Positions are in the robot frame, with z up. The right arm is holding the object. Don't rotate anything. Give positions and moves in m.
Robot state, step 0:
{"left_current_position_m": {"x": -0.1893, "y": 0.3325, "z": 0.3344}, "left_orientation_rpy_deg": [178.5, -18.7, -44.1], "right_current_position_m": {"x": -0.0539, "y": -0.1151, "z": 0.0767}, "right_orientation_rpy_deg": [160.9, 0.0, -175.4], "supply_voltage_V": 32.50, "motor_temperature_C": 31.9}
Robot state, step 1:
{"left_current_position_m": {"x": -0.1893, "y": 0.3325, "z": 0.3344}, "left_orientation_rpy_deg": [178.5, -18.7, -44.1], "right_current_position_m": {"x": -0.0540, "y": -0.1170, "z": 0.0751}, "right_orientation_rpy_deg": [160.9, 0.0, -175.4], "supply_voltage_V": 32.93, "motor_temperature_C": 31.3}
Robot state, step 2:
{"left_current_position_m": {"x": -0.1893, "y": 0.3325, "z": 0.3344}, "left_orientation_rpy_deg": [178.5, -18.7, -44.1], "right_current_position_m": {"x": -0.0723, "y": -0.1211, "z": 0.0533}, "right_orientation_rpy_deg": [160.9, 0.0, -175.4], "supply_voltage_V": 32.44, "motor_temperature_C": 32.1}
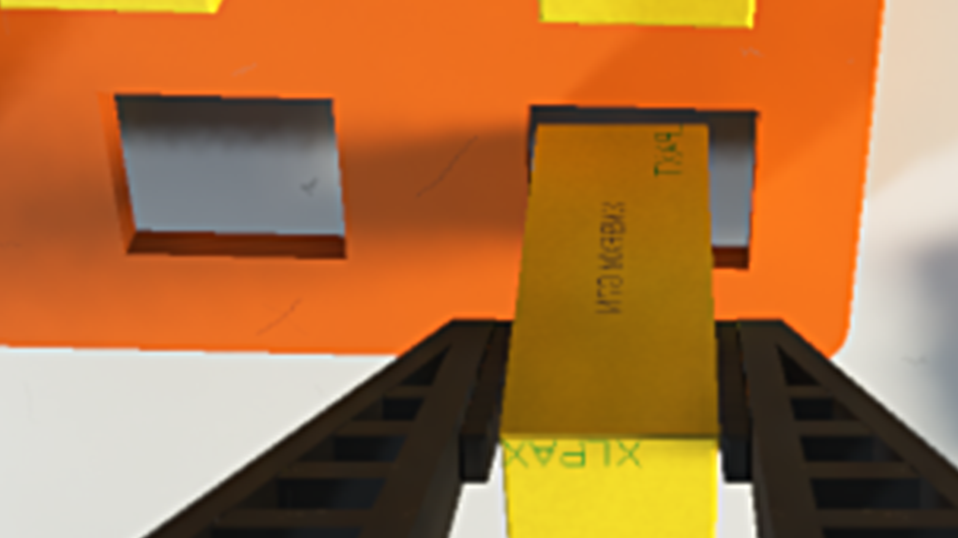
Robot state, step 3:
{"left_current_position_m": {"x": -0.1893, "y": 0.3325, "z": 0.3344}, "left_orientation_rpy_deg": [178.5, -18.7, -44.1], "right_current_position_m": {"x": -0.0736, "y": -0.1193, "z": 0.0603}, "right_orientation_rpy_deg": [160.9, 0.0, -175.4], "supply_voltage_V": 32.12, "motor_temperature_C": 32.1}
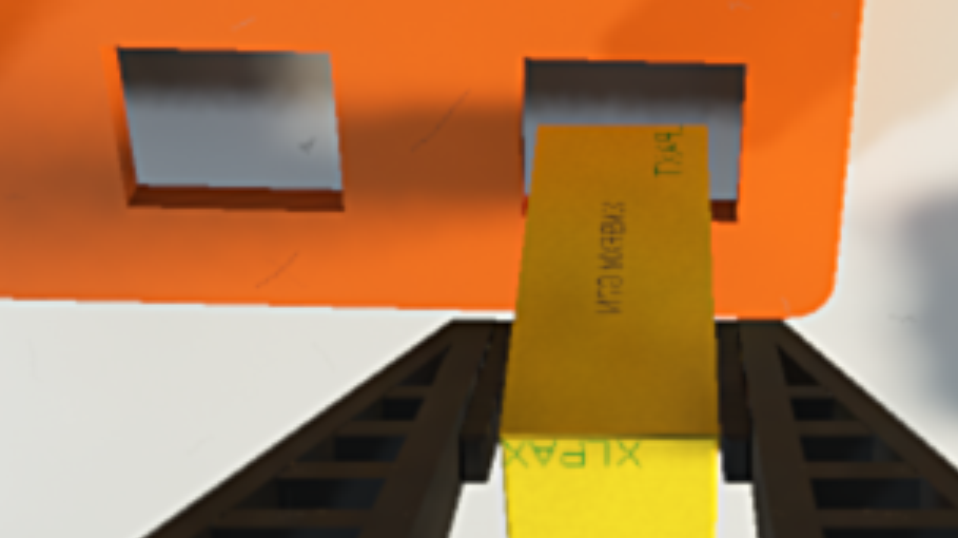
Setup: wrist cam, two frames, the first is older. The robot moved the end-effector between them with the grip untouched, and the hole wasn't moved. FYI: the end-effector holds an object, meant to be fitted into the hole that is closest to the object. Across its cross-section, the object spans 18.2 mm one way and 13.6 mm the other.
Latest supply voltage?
32.12 V
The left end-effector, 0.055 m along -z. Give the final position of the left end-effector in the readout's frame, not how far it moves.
{"x": -0.1893, "y": 0.3325, "z": 0.2794}
